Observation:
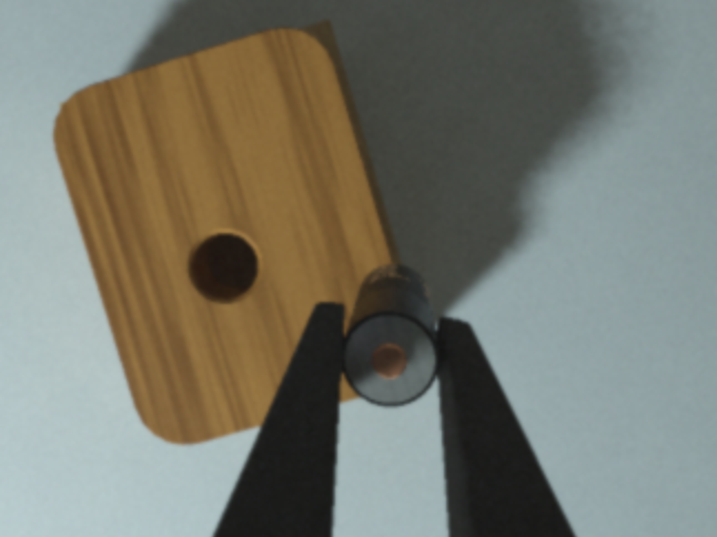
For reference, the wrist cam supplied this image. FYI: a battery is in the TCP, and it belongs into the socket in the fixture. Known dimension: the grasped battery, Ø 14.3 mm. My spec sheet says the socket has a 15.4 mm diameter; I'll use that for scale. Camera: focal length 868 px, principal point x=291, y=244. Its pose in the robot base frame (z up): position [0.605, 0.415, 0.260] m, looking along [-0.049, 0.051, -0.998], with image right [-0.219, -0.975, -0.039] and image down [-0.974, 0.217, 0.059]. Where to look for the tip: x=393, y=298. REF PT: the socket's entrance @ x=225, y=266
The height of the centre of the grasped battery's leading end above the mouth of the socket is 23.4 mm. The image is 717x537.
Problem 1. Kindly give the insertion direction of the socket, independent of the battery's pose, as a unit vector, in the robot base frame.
[0.00, 0.00, -1.00]

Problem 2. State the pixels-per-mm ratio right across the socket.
4.4

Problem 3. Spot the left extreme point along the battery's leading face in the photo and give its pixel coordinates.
x=358, y=298

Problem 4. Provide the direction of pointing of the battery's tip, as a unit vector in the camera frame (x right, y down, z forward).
[0.13, -0.11, 0.99]

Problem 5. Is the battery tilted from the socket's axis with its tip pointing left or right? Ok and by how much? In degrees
5° right

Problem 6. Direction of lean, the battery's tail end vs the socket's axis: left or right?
left

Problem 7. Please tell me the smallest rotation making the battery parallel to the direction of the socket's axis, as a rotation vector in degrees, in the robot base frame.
[6, 2, 0]

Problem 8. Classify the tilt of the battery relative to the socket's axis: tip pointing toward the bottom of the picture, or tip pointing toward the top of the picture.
up

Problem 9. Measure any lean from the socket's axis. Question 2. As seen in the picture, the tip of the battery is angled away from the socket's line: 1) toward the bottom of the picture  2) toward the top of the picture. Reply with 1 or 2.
2

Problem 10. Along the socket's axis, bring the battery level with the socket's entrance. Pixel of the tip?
x=385, y=286

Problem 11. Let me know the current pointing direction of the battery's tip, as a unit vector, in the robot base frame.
[0.03, -0.10, -0.99]

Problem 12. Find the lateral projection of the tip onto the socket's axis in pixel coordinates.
x=211, y=276

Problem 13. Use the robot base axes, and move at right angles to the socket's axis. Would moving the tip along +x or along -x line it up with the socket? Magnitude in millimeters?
12 mm +x

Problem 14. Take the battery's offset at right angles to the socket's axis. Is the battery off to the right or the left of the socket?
It's off to the right.

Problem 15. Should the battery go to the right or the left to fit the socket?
It should go to the left.

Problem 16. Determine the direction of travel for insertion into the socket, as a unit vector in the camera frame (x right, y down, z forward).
[0.04, -0.06, 1.00]

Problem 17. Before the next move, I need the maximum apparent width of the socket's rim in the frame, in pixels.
67

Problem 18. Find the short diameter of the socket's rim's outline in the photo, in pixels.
66

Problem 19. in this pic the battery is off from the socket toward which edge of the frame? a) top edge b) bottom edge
b

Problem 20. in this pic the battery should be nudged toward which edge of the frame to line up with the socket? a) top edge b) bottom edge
a

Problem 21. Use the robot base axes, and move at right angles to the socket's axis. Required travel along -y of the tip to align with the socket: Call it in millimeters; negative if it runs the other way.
-35

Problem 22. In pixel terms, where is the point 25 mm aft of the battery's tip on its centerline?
x=392, y=324
